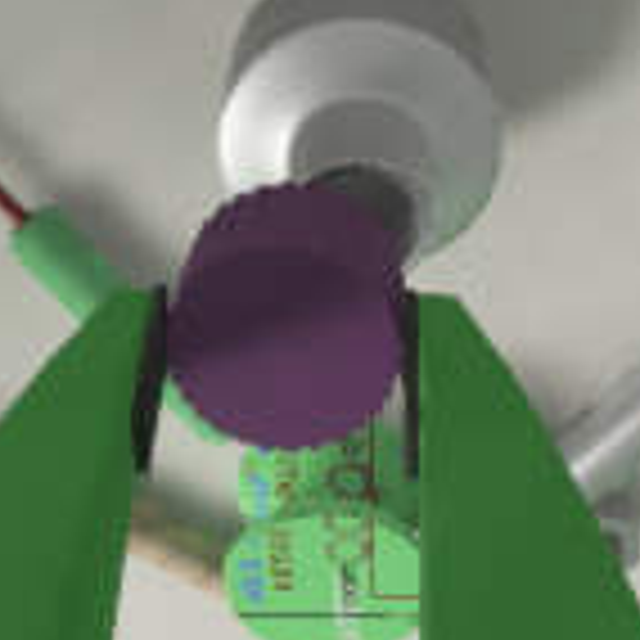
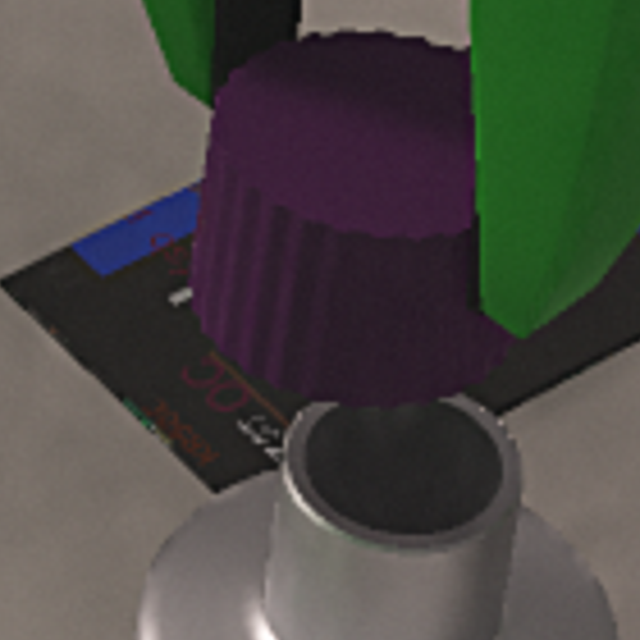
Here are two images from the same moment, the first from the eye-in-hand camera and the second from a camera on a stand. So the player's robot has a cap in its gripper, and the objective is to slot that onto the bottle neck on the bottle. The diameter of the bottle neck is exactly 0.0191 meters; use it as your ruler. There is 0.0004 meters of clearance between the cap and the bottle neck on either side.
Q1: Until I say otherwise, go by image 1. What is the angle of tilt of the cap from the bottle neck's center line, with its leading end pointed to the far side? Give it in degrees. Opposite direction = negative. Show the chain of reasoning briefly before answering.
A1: Leading end at [295, 281]
10 mm back along its center line: [287, 322]
If it were straight, that would be at [291, 330]
The difference has a component of 6.7 px to the near side
At about 7.36 px/mm, that's 6.7 / 7.36 = 0.9 mm
Its rear end leans asin(0.9 / 10) = 5° that way, so its leading end points to the far side
Answer: 5
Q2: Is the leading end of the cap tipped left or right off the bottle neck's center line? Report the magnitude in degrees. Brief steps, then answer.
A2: Leading end at [295, 281]
10 mm back along its center line: [287, 322]
If it were straight, that would be at [291, 330]
The difference has a component of 4.1 px left
At about 9.0 px/mm, that's 4.1 / 9.0 = 0.5 mm
Its rear end leans asin(0.5 / 10) = 3° that way, so its leading end points right
Answer: right, 3 degrees
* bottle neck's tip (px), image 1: [357, 228]
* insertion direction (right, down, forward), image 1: [0.04, -0.45, 0.89]
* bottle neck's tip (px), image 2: [403, 462]
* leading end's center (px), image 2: [353, 300]
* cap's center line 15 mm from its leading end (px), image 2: [378, 149]
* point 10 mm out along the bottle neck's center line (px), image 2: [415, 373]
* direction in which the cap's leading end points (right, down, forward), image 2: [-0.05, 0.76, 0.65]
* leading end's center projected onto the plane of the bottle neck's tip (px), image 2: [338, 412]
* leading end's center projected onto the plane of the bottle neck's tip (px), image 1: [300, 226]
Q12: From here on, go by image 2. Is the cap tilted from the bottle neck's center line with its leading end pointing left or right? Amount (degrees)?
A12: left, 1 degree
